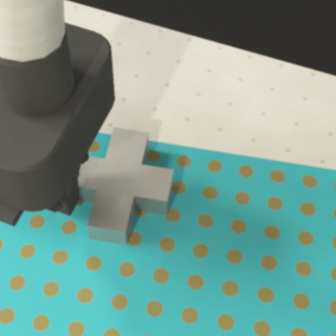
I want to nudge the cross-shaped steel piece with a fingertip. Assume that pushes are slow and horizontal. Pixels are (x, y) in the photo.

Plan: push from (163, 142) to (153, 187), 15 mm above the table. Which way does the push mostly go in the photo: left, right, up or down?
down

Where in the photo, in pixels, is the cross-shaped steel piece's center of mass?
(119, 184)

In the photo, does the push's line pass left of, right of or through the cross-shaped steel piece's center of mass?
Right of it

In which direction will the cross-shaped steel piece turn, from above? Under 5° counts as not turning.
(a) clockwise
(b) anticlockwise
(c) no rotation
a
